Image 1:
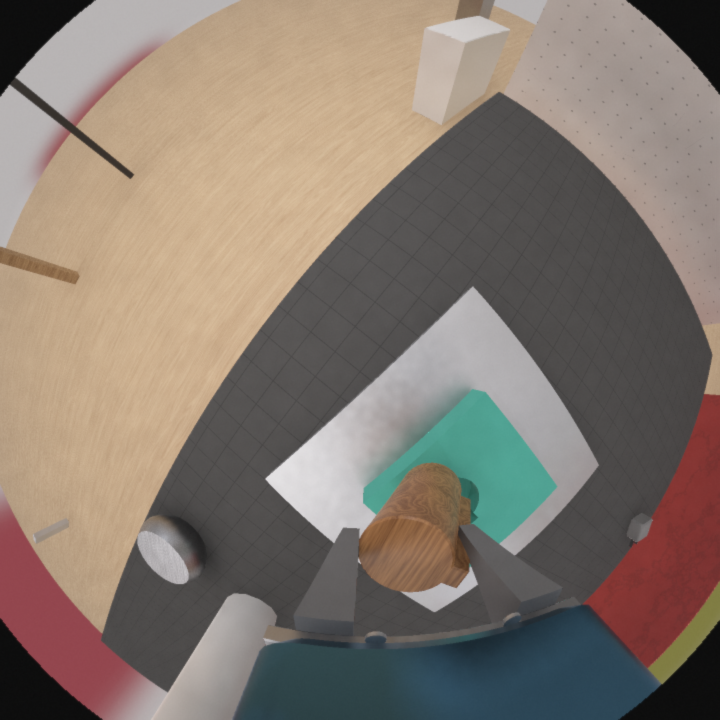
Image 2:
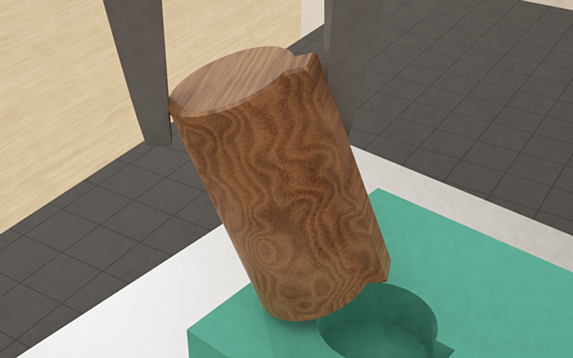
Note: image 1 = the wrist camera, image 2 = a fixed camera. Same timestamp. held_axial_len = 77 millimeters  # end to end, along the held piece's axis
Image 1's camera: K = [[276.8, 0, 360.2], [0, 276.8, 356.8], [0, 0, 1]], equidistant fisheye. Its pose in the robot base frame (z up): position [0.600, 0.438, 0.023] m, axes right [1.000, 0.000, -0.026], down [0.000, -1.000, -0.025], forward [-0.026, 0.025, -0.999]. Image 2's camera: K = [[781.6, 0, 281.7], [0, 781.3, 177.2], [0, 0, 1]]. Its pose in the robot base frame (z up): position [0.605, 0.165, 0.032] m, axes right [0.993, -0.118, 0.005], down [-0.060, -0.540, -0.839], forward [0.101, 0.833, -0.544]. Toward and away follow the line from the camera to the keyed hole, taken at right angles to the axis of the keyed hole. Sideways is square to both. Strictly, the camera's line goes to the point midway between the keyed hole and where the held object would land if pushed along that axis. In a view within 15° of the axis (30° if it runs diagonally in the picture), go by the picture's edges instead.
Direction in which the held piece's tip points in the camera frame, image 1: [0.36, 0.10, 0.93]
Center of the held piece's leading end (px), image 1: [430, 490]
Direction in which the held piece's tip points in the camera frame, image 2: [0.34, 0.81, 0.48]
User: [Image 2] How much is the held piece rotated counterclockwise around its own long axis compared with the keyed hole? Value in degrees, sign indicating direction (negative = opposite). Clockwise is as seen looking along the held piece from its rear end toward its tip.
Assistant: 26
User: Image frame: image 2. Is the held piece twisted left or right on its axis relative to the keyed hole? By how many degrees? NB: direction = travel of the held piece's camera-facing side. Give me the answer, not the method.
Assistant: Right, 26 degrees
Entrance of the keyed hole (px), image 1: [452, 502]
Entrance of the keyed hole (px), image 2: [376, 321]
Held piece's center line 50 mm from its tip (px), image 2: [262, 155]
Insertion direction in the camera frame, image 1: [0.03, 0.02, 1.00]
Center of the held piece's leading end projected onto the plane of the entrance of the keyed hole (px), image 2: [315, 296]
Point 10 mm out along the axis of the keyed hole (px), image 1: [457, 509]
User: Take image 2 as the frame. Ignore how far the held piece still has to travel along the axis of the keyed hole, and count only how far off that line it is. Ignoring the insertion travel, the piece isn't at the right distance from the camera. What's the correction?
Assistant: Bring it closer to the camera.
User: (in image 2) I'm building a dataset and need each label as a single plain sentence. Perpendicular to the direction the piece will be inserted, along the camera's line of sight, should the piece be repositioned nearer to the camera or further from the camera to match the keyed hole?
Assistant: It should be repositioned nearer to the camera.
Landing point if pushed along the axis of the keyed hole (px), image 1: [428, 486]
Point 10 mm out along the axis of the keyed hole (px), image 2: [379, 297]
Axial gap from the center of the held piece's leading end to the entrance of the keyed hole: 6 mm
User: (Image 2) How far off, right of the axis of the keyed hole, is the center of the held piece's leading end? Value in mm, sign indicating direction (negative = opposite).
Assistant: -21
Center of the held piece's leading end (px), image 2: [315, 281]
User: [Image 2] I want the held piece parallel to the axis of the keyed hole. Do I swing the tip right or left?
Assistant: Left
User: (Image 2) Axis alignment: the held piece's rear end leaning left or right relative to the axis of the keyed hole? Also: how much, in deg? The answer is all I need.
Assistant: Left, 20 degrees
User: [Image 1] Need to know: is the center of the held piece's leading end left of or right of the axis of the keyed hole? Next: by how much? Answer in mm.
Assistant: Left, 9 mm
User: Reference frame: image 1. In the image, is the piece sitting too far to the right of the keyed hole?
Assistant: No
